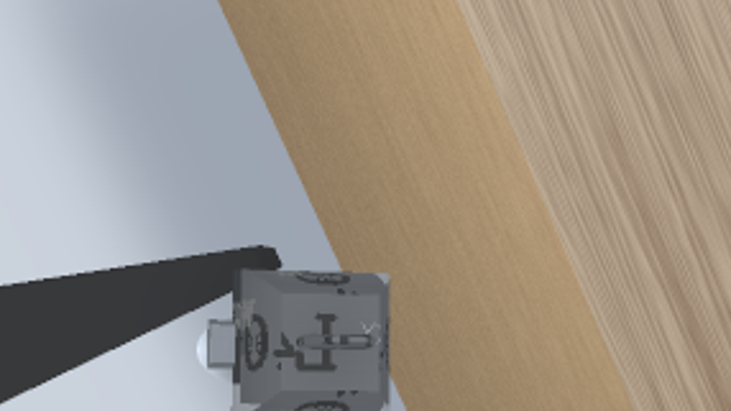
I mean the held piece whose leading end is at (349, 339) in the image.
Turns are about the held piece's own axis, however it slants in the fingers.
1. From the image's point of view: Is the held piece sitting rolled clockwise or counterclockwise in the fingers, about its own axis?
clockwise

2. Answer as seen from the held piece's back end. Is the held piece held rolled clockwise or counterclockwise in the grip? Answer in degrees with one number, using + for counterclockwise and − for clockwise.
27

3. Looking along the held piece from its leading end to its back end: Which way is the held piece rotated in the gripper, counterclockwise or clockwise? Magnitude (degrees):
27° clockwise

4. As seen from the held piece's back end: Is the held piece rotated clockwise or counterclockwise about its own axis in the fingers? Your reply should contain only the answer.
counterclockwise
